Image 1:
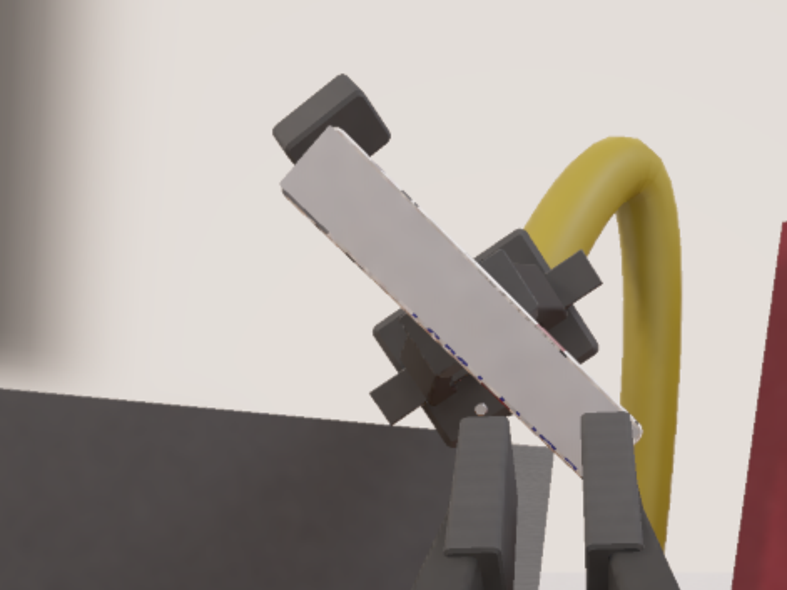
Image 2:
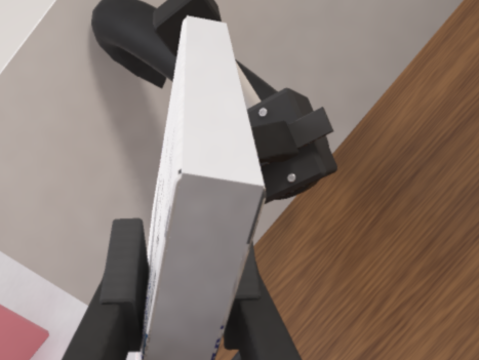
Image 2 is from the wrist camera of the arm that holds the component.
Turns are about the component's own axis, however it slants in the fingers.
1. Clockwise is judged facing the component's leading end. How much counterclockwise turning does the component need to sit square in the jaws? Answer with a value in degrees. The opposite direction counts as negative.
-13
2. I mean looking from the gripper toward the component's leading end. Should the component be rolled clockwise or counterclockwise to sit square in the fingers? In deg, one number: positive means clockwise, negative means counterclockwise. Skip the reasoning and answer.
-13
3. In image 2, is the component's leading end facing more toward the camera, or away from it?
away
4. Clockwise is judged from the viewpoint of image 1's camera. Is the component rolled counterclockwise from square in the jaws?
yes
